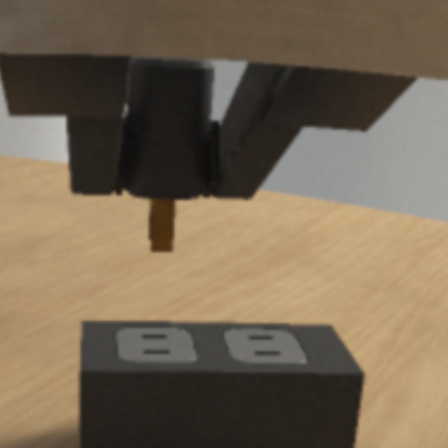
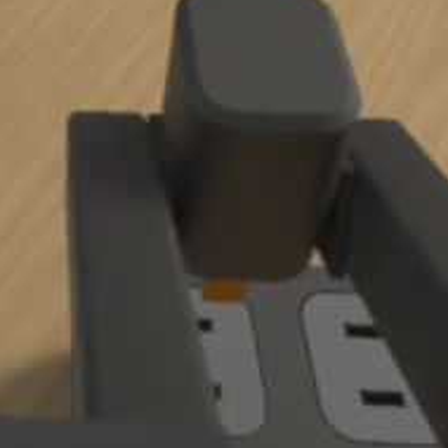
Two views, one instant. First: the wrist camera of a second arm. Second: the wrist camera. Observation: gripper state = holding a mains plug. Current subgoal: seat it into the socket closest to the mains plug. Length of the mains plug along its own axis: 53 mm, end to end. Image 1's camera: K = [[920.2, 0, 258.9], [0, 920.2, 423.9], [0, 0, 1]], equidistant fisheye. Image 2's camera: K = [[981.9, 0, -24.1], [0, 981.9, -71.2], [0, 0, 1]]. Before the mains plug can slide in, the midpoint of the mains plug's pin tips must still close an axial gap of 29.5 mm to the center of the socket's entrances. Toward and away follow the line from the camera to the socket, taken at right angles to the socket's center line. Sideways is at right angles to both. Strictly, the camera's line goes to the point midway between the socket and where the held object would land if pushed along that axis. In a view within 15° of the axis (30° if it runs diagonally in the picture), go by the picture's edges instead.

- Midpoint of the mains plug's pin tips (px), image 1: (160, 245)
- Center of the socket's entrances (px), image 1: (155, 343)
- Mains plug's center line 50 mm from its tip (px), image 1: (170, 69)
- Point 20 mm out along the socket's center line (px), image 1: (158, 278)
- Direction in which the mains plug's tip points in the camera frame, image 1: [-0.08, 0.90, 0.43]
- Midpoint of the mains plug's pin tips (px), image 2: (216, 264)
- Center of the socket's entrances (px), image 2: (196, 356)
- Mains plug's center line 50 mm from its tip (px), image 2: (261, 60)
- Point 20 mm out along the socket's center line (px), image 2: (208, 299)
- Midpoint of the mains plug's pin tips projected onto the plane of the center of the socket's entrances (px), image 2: (196, 352)
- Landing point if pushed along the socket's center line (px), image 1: (155, 342)

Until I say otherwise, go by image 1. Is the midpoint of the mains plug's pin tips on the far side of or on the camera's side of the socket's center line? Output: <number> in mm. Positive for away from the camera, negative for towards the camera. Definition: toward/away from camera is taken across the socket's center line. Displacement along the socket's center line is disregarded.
0.8

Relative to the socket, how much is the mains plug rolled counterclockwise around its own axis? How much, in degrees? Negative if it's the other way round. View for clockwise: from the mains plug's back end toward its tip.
0
